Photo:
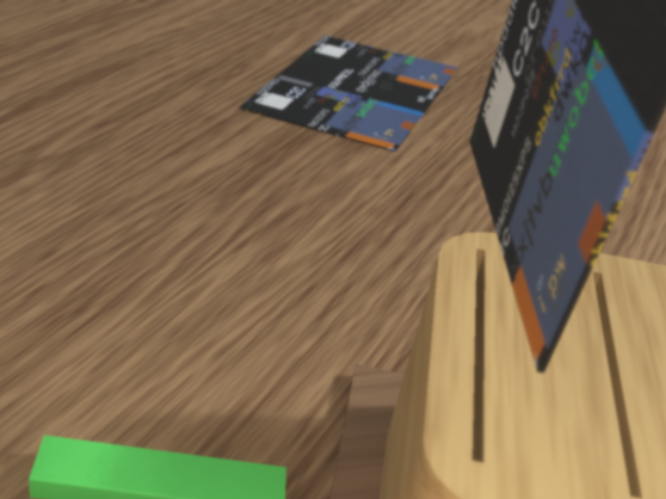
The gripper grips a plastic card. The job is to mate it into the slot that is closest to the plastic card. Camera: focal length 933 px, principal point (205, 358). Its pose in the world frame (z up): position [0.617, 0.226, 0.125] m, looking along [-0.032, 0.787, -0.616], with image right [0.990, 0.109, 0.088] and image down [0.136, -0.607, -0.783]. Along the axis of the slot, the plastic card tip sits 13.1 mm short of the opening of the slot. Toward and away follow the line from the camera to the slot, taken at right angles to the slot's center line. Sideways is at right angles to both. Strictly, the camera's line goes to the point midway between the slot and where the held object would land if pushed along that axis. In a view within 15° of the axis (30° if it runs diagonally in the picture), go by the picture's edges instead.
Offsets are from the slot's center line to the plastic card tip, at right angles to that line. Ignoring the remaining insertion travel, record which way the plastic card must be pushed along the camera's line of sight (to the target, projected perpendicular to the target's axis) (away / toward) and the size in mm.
Toward, 6.4 mm

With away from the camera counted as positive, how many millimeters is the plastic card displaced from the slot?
6.4 mm

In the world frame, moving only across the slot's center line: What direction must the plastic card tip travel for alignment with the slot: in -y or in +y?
-y

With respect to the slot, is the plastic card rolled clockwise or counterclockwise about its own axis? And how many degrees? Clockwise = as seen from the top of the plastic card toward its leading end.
Counterclockwise, 11.7°

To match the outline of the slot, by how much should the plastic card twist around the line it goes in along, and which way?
Clockwise, 11.7°.

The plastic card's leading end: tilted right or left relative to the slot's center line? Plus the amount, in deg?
Left, 1.4°

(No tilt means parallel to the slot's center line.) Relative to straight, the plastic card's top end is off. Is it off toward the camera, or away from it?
toward

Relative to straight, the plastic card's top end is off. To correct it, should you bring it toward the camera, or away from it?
away

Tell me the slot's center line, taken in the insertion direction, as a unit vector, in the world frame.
[0.00, 0.00, -1.00]

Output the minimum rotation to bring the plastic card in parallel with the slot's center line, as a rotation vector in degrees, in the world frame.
[-7, 1, 0]

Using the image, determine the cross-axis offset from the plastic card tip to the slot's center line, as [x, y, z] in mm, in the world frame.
[-0.4, -6.5, 0.0]

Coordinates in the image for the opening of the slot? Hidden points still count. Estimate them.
(479, 339)

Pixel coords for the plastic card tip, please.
(501, 242)

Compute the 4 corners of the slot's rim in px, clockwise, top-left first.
(476, 250), (485, 252), (483, 458), (472, 455)

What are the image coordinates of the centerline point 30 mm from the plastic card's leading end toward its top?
(570, 49)

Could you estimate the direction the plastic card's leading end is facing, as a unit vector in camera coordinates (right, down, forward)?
[-0.06, 0.71, 0.70]

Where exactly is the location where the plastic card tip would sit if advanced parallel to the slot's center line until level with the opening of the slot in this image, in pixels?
(477, 314)

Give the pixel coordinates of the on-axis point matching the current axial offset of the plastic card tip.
(504, 265)

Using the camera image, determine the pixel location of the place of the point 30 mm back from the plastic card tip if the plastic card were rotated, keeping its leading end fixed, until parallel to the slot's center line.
(568, 38)
